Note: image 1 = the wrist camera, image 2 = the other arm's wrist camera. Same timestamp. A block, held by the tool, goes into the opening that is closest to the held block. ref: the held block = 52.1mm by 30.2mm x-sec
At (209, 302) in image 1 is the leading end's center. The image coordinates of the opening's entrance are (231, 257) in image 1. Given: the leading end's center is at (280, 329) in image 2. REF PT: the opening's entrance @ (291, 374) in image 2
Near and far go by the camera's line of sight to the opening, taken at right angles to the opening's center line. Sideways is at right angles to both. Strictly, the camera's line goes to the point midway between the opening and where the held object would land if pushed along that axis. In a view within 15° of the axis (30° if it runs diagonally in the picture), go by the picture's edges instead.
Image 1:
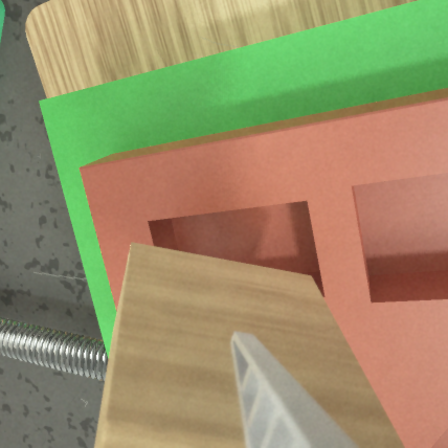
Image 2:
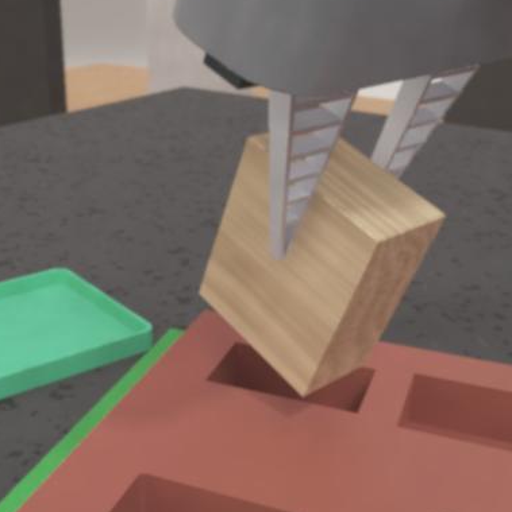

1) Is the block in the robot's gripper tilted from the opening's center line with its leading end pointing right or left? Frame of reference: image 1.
left
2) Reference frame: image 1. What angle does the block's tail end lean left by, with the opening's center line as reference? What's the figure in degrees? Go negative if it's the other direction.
-21
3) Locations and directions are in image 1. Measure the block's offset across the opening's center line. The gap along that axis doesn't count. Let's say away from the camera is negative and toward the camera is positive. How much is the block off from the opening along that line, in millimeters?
-7 mm
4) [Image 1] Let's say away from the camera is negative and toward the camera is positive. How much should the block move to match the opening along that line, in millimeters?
+7 mm
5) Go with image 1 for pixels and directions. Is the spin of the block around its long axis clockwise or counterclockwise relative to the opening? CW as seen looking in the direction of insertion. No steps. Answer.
clockwise
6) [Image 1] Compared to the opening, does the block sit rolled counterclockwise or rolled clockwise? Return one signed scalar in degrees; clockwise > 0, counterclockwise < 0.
27
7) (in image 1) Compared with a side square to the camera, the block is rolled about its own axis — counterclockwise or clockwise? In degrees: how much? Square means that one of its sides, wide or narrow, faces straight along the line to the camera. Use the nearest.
21 deg clockwise
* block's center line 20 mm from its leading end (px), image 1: (216, 348)
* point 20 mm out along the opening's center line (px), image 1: (216, 283)
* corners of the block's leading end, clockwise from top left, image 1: (132, 243), (308, 275), (279, 357), (115, 328)
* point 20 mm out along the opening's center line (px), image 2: (295, 324)
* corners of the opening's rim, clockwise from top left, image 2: (235, 341), (376, 369), (357, 413), (205, 380)
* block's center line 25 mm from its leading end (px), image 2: (303, 273)
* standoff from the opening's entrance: 20 mm
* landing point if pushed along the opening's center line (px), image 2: (277, 380)
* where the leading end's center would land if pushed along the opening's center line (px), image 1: (225, 274)
